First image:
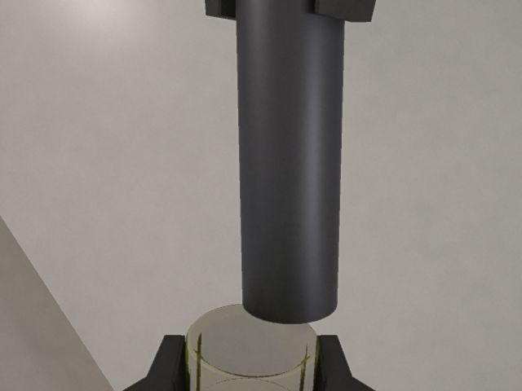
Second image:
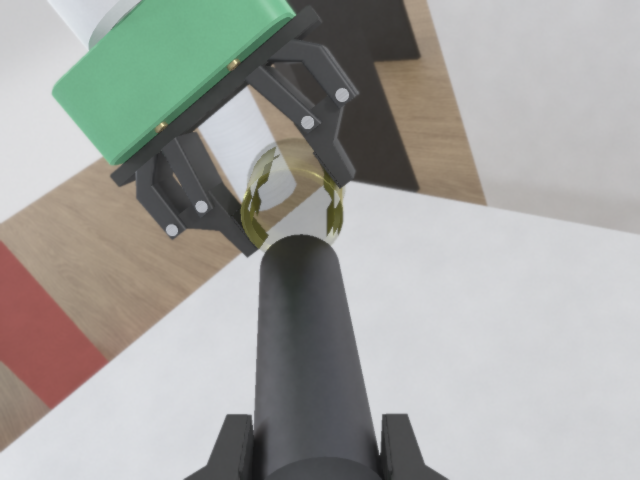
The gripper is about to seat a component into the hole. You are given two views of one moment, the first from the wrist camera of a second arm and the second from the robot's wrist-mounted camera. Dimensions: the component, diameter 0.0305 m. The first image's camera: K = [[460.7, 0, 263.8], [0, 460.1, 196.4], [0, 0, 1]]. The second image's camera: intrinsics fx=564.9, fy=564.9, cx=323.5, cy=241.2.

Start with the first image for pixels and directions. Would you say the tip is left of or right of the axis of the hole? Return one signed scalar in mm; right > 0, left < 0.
10.2
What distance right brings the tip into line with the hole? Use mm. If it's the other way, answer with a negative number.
-10.2
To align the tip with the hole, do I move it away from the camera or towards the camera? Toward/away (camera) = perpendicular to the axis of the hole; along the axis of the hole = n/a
towards
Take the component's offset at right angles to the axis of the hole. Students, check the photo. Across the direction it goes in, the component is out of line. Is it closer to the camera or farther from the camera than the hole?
Farther
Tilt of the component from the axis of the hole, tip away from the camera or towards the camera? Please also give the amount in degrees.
towards, 3°
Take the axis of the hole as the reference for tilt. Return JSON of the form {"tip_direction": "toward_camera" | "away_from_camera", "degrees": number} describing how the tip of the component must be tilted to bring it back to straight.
{"tip_direction": "away_from_camera", "degrees": 3}
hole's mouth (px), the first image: (253,335)
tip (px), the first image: (289,301)
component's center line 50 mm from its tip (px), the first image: (289,146)
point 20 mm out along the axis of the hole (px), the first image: (256,271)
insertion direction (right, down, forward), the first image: [-0.06, 0.96, 0.27]
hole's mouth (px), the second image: (292,216)
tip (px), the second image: (300,269)
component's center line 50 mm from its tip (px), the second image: (307,354)
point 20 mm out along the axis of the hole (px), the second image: (288,242)
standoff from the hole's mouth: 1.5 mm
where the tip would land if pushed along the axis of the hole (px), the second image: (300,267)
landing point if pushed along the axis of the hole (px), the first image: (289,305)
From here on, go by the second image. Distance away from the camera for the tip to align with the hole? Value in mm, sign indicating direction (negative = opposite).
-21.1
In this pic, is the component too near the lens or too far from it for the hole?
Too far
